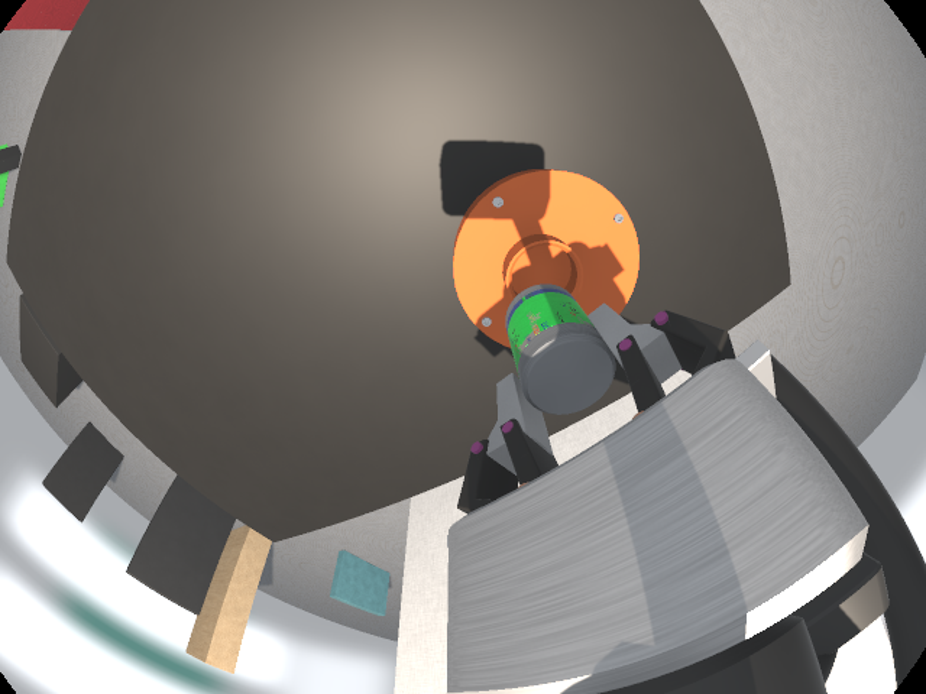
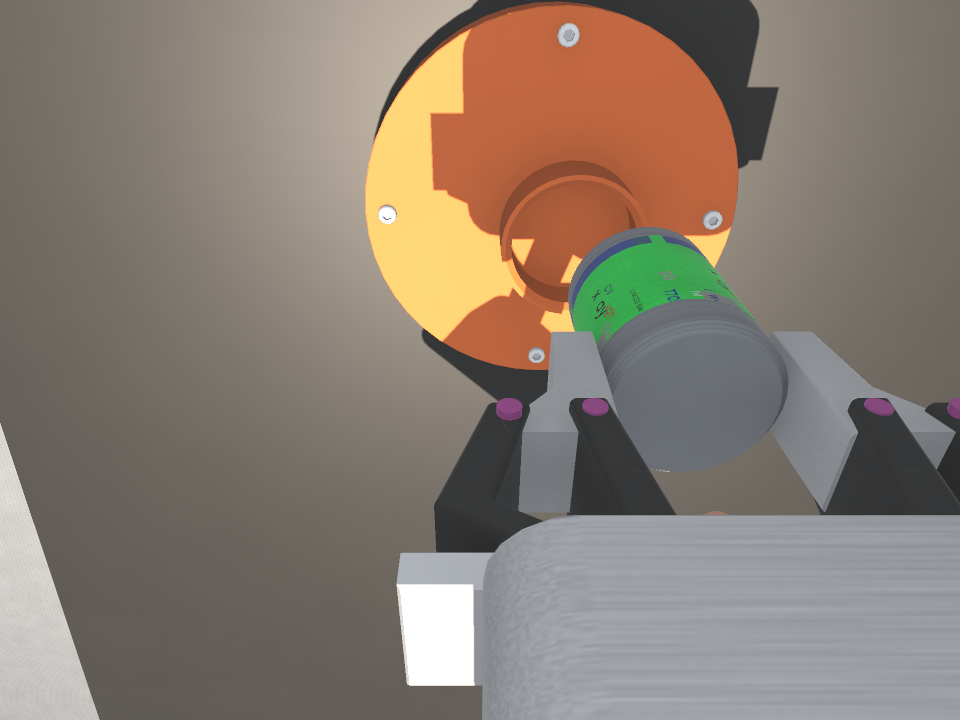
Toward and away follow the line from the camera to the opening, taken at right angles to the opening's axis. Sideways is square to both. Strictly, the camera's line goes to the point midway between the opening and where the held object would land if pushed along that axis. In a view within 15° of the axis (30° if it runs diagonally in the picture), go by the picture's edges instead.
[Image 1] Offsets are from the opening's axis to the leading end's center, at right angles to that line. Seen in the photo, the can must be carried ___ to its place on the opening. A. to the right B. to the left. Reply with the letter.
A
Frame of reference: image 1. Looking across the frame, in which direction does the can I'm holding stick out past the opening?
To the left.
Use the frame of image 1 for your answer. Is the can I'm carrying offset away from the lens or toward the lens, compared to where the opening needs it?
It's offset away from the lens.
